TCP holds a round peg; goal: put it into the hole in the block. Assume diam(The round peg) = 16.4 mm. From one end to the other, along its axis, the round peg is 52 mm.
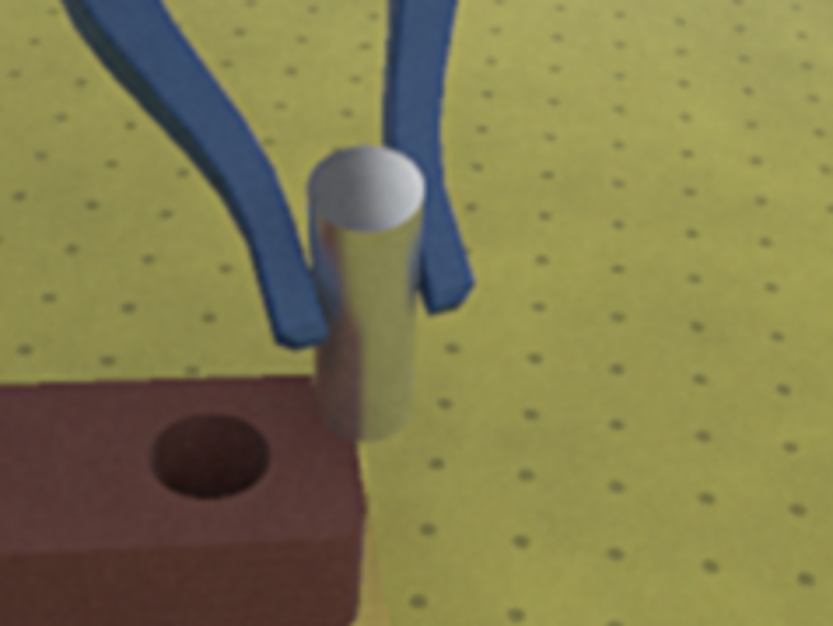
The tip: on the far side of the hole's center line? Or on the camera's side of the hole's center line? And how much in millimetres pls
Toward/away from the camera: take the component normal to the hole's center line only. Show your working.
Tip at (364, 401), hole at (209, 455)
Gap along the axis ≈ 1.9 mm
Pushed straight in, it lands at (363, 410)
Its miss has a component of 48.7 px away from the camera
Scale that way ≈ 4.22 px/mm
Offset = 48.7 / 4.22 = 11.5 mm
So: Far side, 11.5 mm
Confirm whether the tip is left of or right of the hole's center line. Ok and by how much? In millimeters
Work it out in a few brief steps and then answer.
Tip at (364, 401), hole at (209, 455)
Gap along the axis ≈ 1.9 mm
Pushed straight in, it lands at (363, 410)
Its miss has a component of 152.3 px right
Scale that way ≈ 6.08 px/mm
Offset = 152.3 / 6.08 = 25.0 mm
So: Right, 25.0 mm
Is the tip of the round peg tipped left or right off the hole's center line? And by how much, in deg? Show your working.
Tip at (364, 401)
50 mm back along its center line: (365, 198)
If it were straight, that would be at (381, 149)
The difference has a component of 17.7 px left
At about 7.0 px/mm, that's 17.7 / 7.0 = 2.5 mm
Its back end leans asin(2.5 / 50) = 3° that way, so its tip points right
So: Right, 3°
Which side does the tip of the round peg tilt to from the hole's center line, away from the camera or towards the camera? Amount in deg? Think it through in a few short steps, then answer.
If it were straight, the round peg would be seen about 47° from end-on
It's seen about 35° from end-on
Its back end leans 47 - 35 = 12° towards the camera, so its tip points away from the camera
So: Away, 12°
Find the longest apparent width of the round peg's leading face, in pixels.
98 px
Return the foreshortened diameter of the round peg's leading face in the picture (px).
80 px
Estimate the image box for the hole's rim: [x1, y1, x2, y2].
[148, 414, 270, 499]
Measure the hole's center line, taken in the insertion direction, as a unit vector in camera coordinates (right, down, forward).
[-0.06, 0.75, 0.66]
